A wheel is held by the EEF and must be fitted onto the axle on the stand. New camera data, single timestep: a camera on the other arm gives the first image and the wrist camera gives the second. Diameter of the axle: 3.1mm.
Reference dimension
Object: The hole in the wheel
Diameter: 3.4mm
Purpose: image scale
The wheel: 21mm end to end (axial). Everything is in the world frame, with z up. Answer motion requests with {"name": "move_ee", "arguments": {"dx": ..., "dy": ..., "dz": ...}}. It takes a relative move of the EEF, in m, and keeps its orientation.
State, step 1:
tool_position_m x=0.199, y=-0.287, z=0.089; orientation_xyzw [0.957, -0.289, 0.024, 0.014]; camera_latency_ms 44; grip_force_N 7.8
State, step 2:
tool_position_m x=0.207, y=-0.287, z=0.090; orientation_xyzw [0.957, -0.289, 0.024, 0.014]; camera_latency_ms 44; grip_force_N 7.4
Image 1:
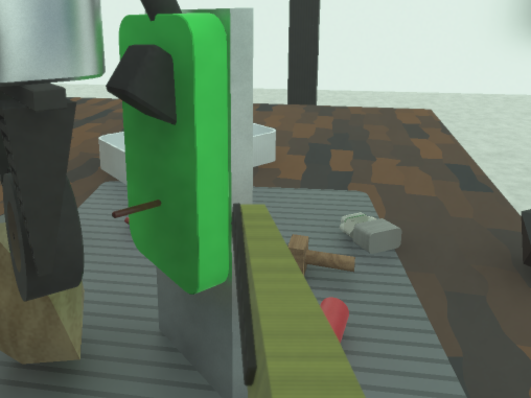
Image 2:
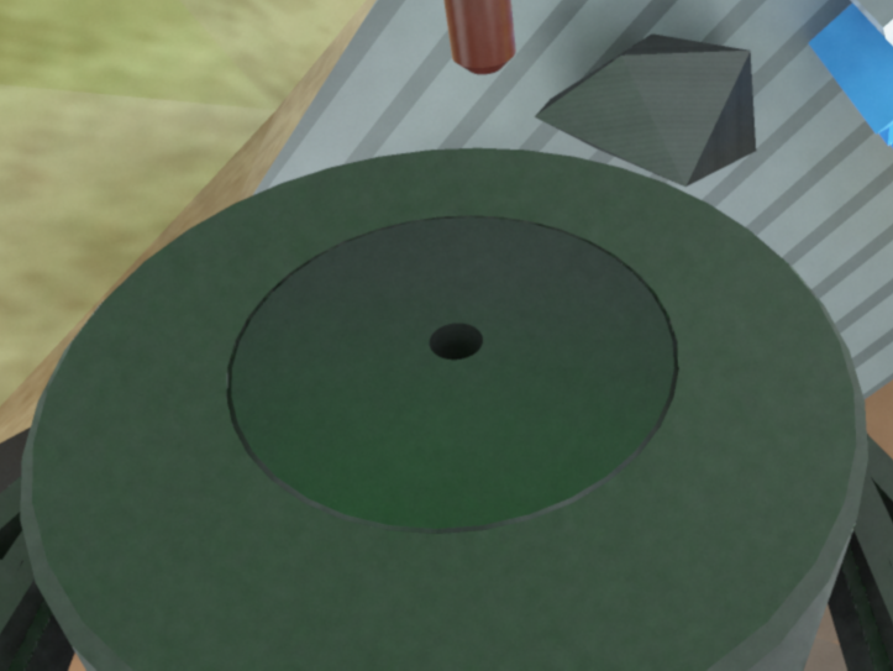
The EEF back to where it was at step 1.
{"name": "move_ee", "arguments": {"dx": -0.008, "dy": 0.000, "dz": -0.001}}
